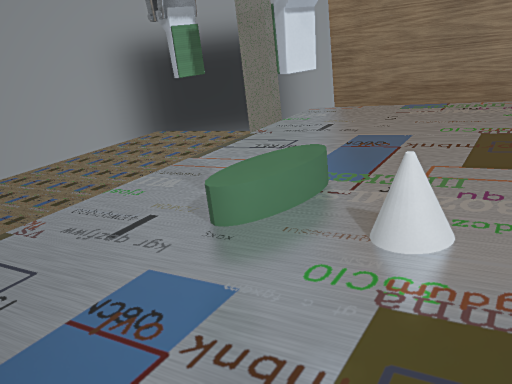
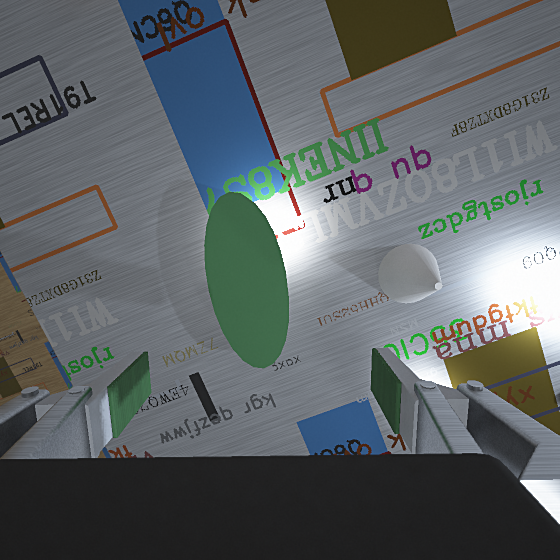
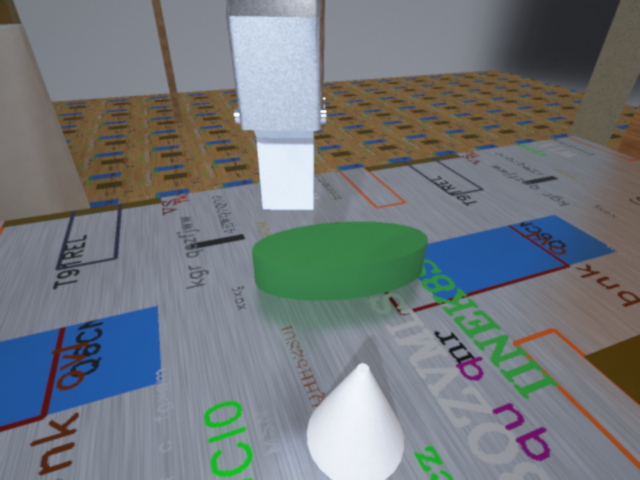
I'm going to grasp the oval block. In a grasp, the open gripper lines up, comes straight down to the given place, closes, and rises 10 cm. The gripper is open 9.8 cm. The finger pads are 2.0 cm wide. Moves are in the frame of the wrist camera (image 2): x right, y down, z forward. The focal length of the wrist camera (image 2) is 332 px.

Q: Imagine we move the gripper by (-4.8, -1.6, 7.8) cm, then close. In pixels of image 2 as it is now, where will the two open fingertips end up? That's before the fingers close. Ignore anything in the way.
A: (124, 317) and (268, 314)

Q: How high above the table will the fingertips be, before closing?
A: 0.7 cm

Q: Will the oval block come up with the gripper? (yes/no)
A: no

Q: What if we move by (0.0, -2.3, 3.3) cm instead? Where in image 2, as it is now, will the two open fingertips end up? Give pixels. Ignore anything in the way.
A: (173, 313) and (354, 310)

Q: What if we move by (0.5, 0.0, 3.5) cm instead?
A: (185, 354) and (363, 351)

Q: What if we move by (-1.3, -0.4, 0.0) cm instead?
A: (121, 363) and (342, 360)

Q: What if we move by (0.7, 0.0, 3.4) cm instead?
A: (187, 354) and (366, 352)

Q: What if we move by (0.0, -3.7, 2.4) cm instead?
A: (168, 287) and (358, 284)

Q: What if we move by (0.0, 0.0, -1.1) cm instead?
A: (139, 379) and (378, 376)

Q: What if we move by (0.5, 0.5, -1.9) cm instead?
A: (143, 399) and (397, 396)

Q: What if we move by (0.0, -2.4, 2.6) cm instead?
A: (169, 312) and (357, 310)
